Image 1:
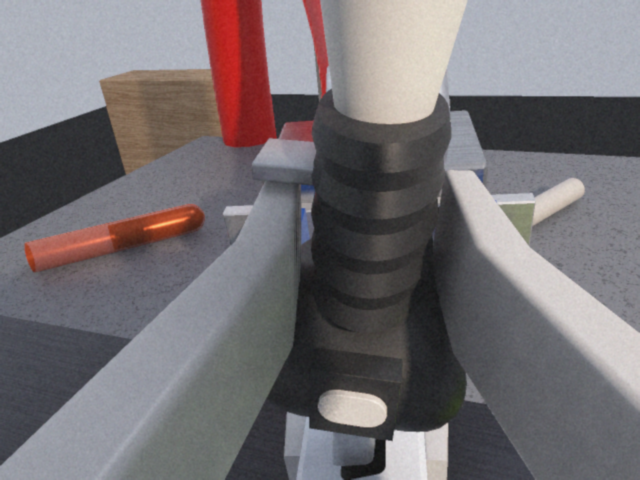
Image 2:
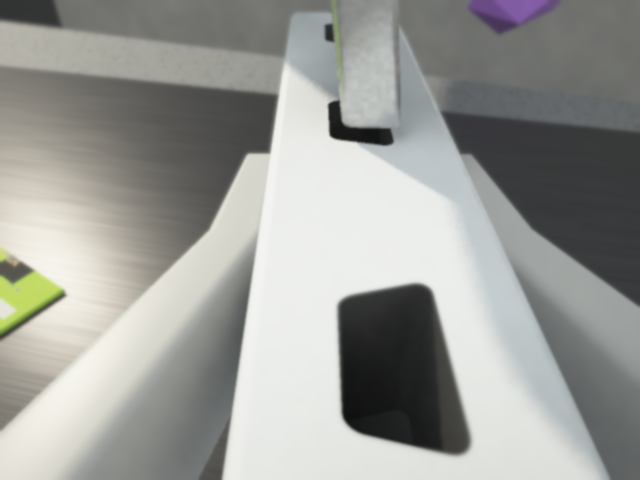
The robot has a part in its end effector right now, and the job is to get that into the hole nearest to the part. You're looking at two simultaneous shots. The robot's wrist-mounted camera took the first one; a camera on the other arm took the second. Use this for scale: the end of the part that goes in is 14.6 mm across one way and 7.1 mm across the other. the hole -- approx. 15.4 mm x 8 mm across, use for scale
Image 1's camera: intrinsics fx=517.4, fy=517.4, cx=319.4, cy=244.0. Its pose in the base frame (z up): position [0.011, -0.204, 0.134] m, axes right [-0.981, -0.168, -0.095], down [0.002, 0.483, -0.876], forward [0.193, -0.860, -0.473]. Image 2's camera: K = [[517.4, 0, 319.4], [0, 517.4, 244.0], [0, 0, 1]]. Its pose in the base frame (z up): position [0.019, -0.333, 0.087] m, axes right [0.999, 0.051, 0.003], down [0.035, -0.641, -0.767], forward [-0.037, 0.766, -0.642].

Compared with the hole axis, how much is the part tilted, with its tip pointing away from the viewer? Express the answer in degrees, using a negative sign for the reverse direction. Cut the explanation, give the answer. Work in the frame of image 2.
-0.9

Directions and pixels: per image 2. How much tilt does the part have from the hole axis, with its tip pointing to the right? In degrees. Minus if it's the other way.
+7.1

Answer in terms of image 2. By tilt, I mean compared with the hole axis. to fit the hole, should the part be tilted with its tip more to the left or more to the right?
left

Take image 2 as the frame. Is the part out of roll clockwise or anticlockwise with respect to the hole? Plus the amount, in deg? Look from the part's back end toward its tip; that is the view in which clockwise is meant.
Clockwise, 3.5 deg

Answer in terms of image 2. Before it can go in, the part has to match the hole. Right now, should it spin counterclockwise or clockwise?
counterclockwise
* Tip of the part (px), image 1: x=355, y=435
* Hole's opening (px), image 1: x=364, y=443
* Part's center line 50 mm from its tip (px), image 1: x=376, y=194
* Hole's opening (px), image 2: x=358, y=119
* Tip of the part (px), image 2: x=370, y=107
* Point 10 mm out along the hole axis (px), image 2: x=362, y=40
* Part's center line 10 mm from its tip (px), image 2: x=365, y=26
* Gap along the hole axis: 0.17 cm
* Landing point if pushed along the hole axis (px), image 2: x=369, y=120
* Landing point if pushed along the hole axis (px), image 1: x=356, y=441

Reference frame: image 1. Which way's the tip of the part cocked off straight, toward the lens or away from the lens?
Away

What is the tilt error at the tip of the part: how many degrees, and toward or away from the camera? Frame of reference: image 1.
2.5° away from the camera
